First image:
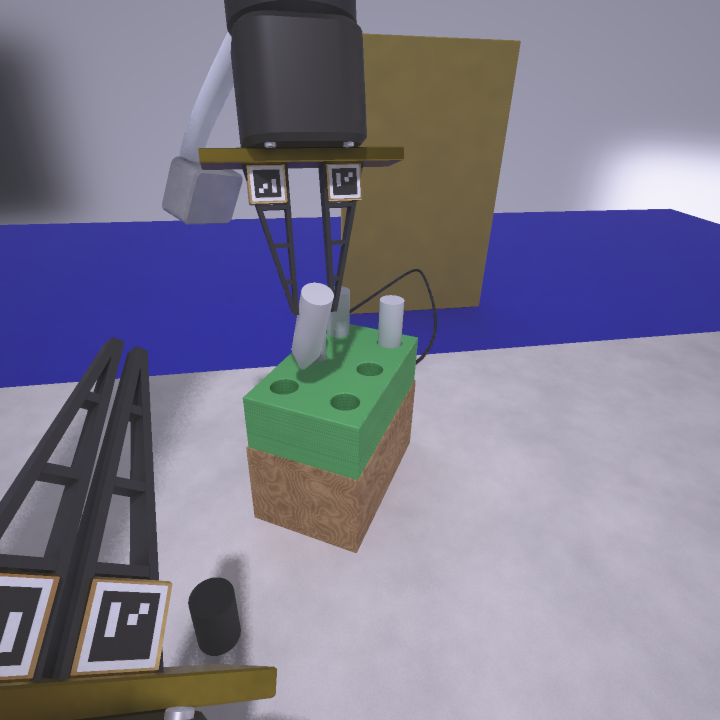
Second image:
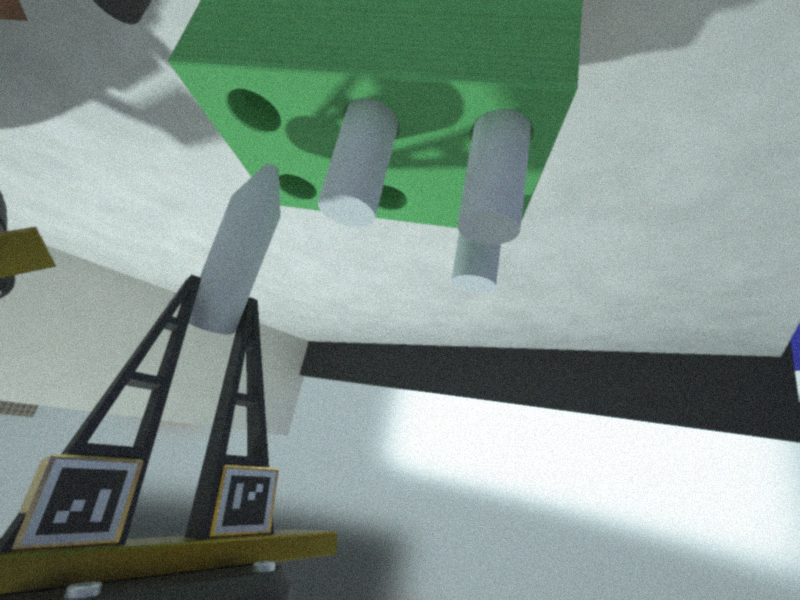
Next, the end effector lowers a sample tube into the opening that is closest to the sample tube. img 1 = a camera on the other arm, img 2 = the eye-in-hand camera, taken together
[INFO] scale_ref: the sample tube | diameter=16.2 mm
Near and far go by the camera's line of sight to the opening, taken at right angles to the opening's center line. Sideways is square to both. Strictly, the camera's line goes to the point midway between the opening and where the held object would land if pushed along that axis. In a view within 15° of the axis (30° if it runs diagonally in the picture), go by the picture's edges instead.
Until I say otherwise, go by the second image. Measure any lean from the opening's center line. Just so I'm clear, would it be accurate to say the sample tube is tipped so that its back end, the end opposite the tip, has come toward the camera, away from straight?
No
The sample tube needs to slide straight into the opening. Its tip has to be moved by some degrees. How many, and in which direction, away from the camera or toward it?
22 degrees, away from the camera.
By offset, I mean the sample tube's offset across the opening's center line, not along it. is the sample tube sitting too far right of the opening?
yes
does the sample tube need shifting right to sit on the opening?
no
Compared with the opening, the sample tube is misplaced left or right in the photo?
Right
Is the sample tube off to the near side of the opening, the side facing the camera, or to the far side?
far
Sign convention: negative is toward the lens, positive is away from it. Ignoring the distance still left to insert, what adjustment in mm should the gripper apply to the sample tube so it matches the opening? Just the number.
-3.9
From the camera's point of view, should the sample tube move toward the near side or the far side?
Toward the near side.
